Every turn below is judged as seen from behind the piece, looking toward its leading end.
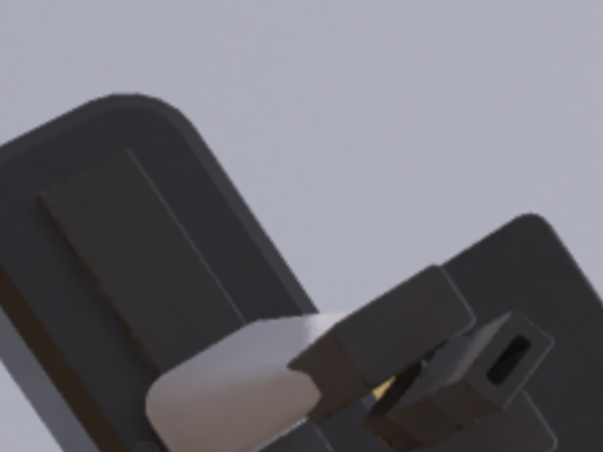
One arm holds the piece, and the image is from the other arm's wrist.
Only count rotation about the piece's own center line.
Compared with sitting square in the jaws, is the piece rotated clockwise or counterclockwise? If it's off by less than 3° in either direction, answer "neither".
clockwise
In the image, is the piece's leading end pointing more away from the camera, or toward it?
toward
